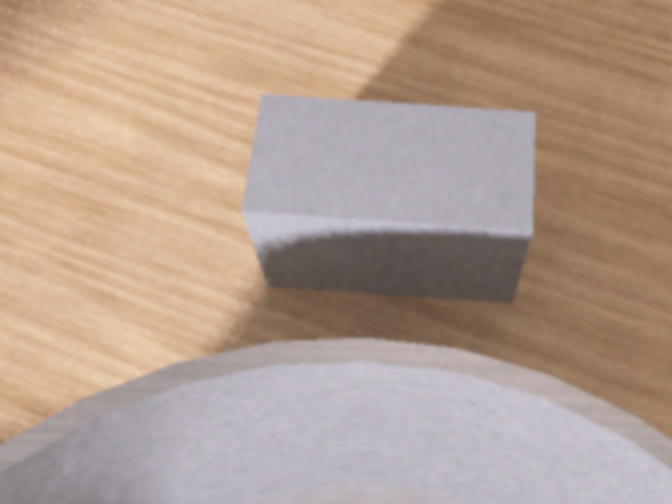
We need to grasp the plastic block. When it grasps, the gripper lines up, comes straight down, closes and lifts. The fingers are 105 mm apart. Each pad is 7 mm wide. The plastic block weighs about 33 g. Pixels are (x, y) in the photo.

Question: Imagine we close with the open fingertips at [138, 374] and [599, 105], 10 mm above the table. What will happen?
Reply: It's held firmly, and lifts cleanly.
